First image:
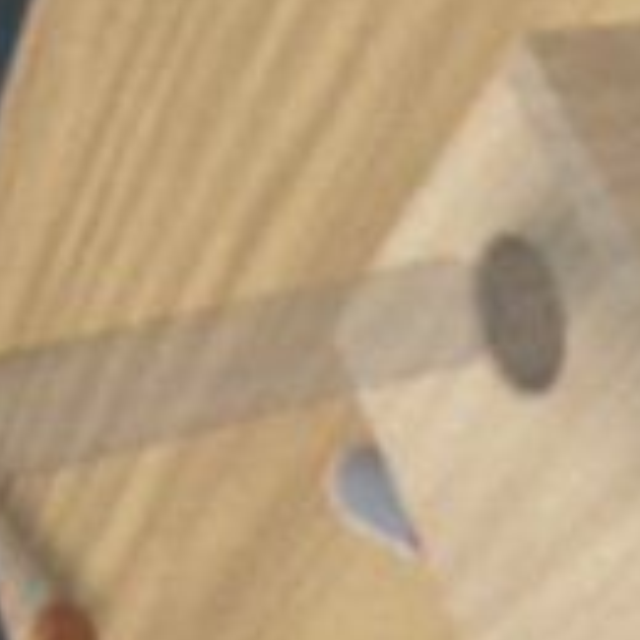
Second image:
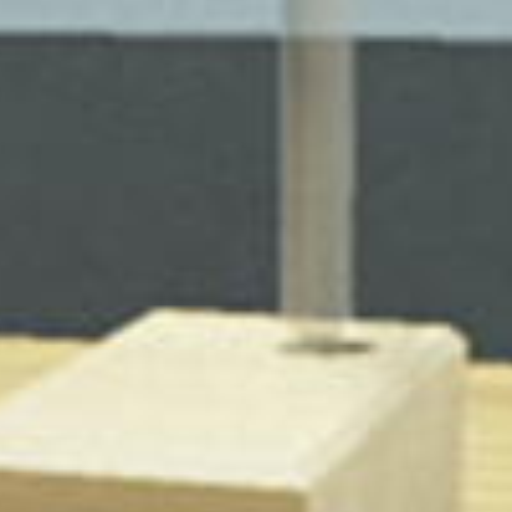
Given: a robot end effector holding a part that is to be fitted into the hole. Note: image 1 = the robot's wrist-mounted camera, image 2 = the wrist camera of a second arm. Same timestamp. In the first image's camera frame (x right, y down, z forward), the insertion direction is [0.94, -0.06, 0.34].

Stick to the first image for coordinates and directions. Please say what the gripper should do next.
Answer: Swing the part's tail end 4° toward the top of the picture and 5° to the far side, pivoting on its tip. Shift the part 1.3 mm toward the bottom of the picture and 2.6 mm to the near side. Then slide it straight in.
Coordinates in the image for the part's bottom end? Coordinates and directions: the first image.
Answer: (490, 301)
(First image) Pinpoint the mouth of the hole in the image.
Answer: (515, 315)
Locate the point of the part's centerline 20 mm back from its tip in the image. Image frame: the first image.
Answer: (265, 355)
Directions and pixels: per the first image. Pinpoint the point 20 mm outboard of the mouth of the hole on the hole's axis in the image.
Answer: (272, 351)
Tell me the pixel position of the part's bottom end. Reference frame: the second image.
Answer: (315, 339)
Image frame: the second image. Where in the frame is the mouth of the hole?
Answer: (324, 346)
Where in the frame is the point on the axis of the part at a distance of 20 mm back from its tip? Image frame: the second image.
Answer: (317, 175)
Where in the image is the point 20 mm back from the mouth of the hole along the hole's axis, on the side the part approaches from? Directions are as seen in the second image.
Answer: (324, 176)
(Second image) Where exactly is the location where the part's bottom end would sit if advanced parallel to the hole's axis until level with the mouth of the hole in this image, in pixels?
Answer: (315, 341)
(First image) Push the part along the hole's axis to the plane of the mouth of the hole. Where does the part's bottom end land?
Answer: (492, 301)
